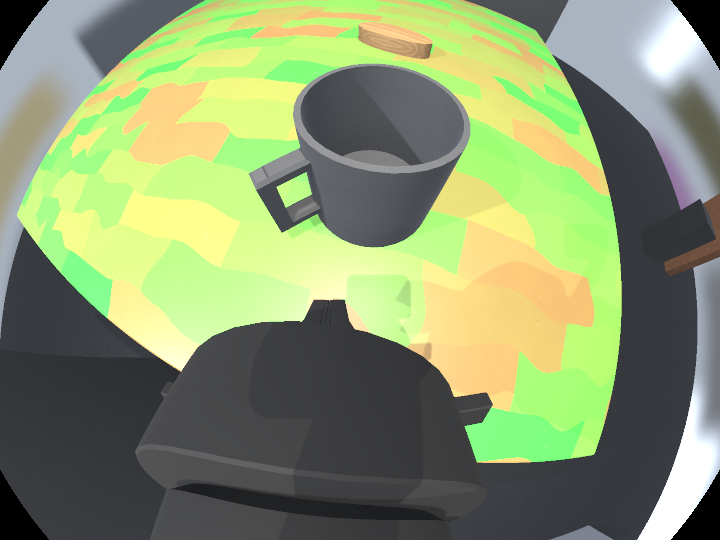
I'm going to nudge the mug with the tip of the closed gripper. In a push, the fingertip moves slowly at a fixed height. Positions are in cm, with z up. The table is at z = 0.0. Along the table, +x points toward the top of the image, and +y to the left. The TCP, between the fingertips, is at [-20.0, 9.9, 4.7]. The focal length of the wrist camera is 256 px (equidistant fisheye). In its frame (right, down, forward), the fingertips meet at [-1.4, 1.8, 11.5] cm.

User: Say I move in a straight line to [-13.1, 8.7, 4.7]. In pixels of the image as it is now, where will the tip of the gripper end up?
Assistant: [356, 182]

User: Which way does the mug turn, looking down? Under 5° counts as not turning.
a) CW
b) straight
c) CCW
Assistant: b
